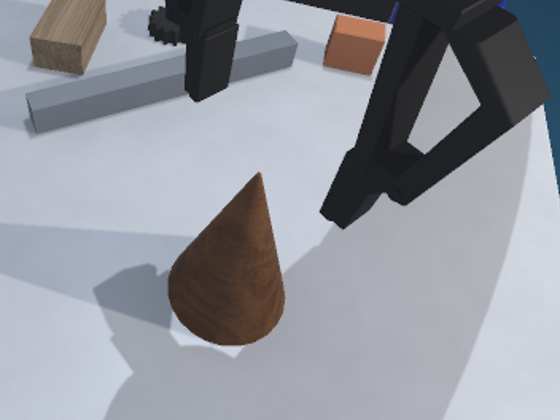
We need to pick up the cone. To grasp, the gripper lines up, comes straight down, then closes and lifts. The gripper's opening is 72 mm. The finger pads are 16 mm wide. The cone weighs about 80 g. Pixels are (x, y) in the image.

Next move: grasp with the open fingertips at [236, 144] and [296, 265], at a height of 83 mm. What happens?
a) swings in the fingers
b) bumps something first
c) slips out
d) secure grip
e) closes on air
d
